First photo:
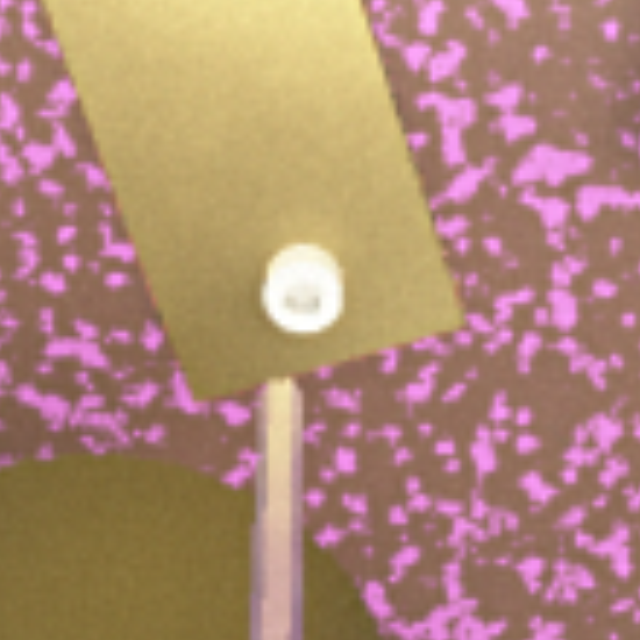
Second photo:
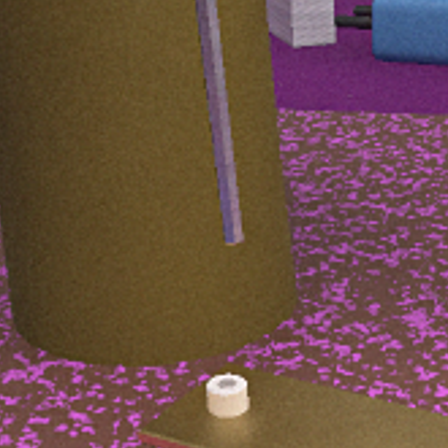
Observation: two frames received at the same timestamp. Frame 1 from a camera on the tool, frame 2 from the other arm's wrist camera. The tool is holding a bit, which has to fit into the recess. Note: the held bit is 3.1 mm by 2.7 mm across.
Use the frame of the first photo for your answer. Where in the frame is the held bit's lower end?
(281, 394)
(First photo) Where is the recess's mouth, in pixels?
(303, 300)
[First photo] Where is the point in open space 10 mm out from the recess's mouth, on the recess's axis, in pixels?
(301, 348)
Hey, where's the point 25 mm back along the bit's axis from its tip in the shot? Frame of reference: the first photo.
(277, 595)
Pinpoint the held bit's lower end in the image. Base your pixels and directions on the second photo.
(233, 241)
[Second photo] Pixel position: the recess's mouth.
(226, 382)
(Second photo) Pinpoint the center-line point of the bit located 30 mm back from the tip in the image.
(209, 35)
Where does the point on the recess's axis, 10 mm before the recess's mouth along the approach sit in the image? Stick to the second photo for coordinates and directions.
(221, 328)
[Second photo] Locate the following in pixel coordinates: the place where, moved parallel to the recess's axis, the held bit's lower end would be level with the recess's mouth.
(245, 387)
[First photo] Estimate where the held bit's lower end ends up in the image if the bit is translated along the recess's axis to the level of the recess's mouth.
(289, 262)
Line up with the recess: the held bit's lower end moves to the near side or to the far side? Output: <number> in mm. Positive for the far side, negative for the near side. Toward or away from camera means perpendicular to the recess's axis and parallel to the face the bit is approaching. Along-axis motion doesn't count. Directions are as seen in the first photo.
3.6
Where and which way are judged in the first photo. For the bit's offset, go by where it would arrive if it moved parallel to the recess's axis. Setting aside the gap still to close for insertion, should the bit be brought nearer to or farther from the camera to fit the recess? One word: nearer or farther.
farther
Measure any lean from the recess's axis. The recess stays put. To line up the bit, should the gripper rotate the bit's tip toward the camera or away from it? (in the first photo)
Rotate the tip 2° away from the camera.
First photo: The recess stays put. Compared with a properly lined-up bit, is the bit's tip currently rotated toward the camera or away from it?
The tip is rotated 2° toward the camera.
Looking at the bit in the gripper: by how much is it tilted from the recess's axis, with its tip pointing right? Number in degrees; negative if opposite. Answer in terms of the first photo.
-1
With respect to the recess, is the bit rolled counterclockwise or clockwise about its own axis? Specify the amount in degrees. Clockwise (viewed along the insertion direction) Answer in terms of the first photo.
Hard to tell from this view: somewhere between 26° clockwise and 17° counterclockwise. A closer look or another angle would help.
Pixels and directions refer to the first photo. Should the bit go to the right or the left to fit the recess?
It should go to the right.
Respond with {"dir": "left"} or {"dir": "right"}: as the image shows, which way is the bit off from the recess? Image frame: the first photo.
{"dir": "left"}
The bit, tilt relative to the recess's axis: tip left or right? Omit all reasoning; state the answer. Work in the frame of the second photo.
Right
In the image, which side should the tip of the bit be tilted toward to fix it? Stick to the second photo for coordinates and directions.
Left
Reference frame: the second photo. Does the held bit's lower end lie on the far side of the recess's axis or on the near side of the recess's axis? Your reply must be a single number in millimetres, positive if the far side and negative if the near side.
-2.2
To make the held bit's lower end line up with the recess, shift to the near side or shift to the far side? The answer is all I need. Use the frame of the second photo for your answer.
Far side
